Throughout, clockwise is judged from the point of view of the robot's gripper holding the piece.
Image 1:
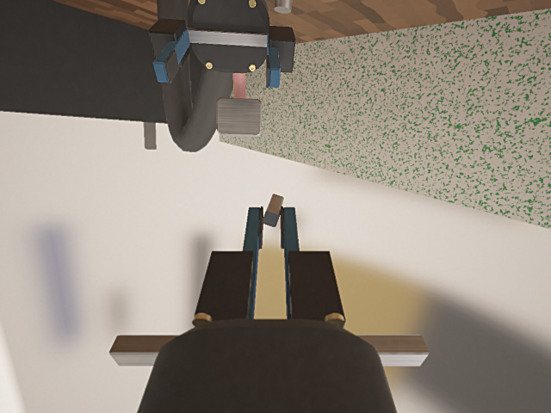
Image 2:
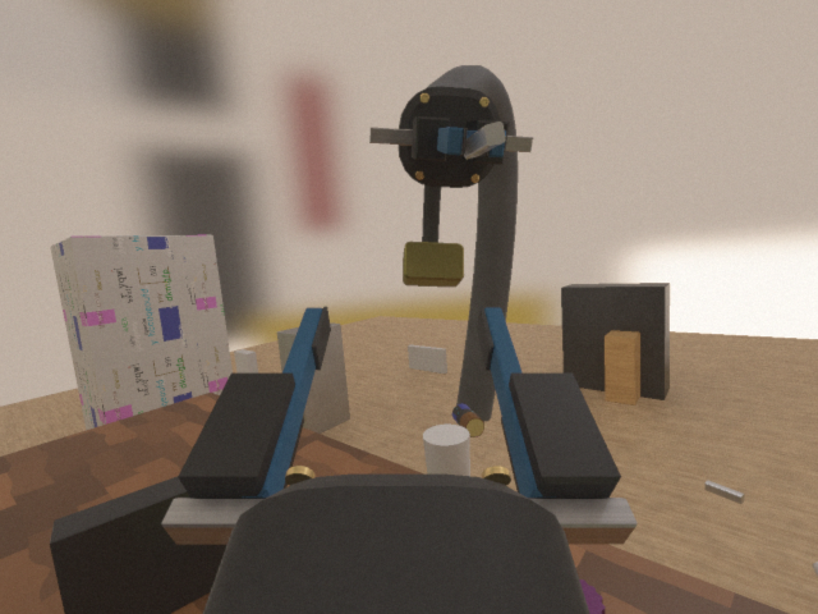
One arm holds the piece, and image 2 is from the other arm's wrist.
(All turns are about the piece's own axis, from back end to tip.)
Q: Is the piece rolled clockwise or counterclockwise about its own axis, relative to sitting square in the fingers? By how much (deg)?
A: 18° clockwise

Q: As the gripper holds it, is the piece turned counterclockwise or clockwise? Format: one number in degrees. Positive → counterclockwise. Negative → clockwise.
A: -18

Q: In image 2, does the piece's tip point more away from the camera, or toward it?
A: Toward
